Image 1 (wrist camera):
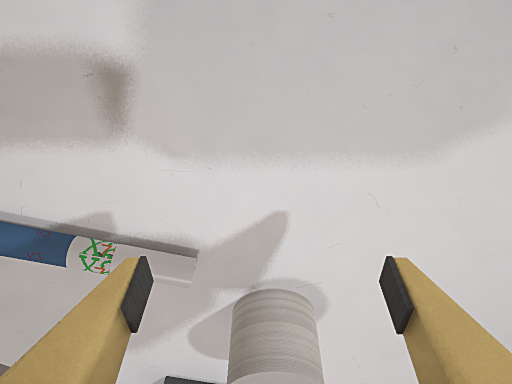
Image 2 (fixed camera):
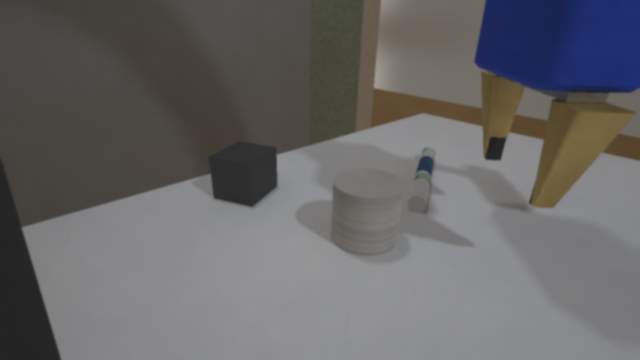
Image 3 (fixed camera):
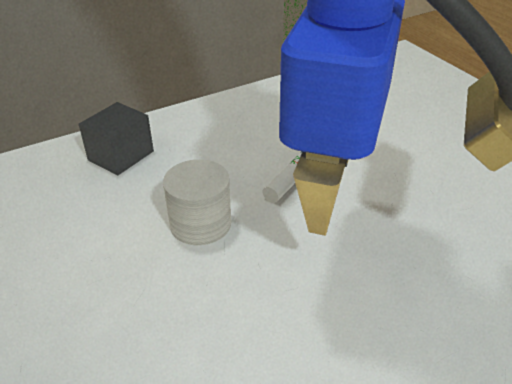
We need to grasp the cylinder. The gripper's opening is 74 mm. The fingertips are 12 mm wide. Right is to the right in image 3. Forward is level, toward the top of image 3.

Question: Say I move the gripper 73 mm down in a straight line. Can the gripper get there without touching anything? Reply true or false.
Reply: false
